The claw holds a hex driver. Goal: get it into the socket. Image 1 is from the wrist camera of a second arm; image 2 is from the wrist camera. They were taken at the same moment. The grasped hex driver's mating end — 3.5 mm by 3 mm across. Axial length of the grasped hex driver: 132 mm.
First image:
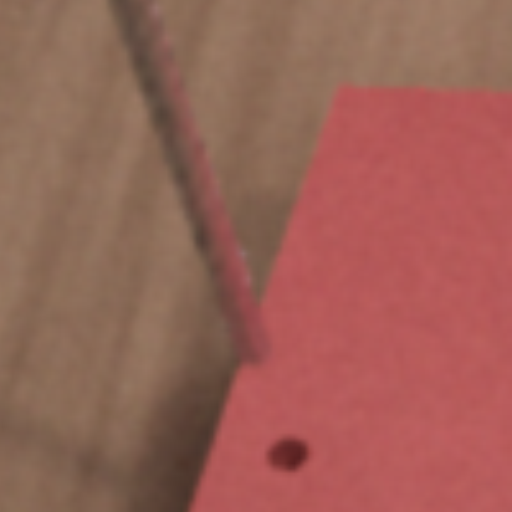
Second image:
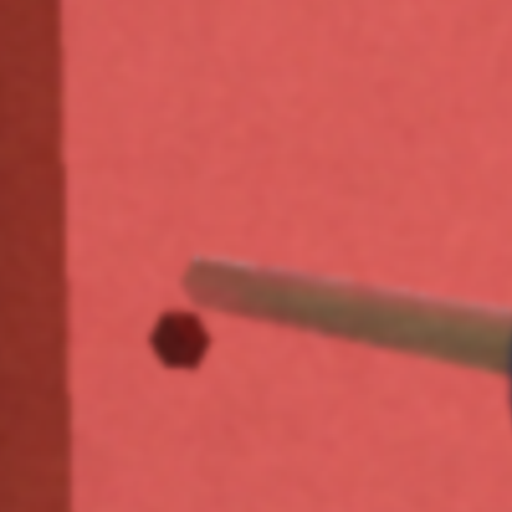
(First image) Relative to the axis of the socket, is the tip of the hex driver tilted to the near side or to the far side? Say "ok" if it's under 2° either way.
far side
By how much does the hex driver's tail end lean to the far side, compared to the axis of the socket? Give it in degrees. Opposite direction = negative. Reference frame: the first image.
-8
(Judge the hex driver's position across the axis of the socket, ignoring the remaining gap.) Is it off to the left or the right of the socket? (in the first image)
left
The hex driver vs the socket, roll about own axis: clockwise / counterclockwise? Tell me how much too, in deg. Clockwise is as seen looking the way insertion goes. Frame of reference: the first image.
1° counterclockwise
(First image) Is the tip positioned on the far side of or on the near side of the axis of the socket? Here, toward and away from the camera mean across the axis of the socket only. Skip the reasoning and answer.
far side
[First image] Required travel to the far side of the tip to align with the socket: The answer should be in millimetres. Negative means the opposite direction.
-3.6
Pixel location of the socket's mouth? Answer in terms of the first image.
[288, 454]
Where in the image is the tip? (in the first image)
[255, 353]
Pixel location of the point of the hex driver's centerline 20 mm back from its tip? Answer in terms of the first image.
[205, 211]
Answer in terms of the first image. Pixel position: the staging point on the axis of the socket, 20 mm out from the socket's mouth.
[250, 295]
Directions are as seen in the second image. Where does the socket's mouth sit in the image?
[180, 340]
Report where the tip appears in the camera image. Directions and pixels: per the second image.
[205, 281]
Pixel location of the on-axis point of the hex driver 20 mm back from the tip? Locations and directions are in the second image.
[335, 307]
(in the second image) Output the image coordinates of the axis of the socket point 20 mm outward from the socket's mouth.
[305, 319]
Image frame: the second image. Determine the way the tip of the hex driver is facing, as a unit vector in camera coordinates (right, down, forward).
[-0.57, -0.15, 0.80]
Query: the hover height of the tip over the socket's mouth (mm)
9.8
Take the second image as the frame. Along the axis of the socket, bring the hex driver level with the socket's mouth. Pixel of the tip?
[147, 293]
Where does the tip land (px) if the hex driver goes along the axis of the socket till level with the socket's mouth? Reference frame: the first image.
[273, 428]
